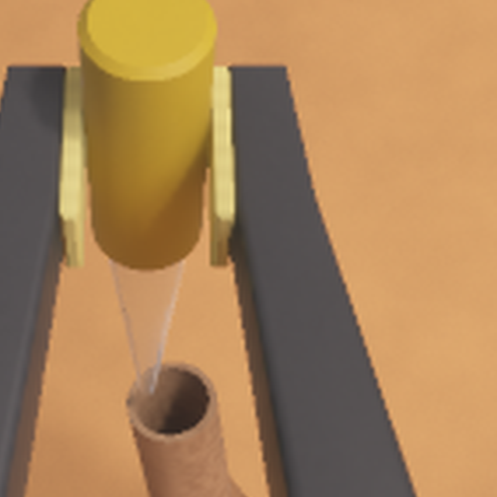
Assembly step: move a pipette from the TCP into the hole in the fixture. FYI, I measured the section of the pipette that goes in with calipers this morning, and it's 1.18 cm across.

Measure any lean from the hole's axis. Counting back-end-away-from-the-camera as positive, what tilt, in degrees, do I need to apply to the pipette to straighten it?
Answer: 8.9 degrees
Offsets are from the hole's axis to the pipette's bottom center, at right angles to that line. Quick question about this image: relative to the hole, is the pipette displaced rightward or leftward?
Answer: It's displaced leftward.
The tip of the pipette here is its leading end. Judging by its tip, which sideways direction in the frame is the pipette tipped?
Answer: Left
